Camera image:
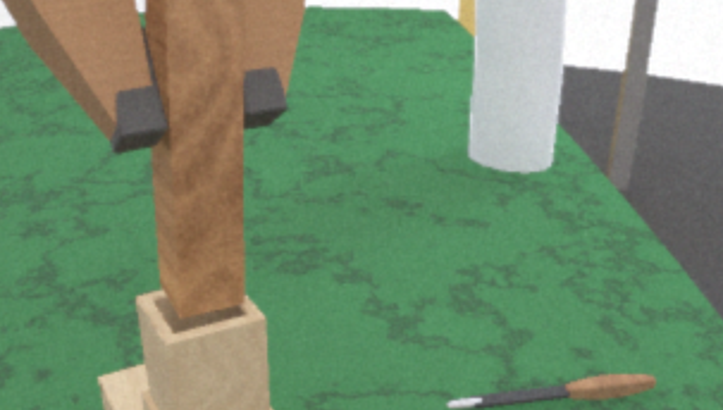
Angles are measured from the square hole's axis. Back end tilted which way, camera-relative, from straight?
Toward the camera.
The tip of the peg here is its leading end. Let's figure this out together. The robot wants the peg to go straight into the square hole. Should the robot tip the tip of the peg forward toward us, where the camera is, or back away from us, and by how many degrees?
Forward toward us, 3 degrees.
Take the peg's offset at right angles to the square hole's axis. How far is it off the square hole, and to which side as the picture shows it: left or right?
1.0 mm to the right
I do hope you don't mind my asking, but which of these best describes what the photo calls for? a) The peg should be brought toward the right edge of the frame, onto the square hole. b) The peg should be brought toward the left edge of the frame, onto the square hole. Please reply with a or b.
b
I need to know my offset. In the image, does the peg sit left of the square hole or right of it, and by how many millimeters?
Right of it, 1.0 mm
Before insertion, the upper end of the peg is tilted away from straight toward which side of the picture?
Right
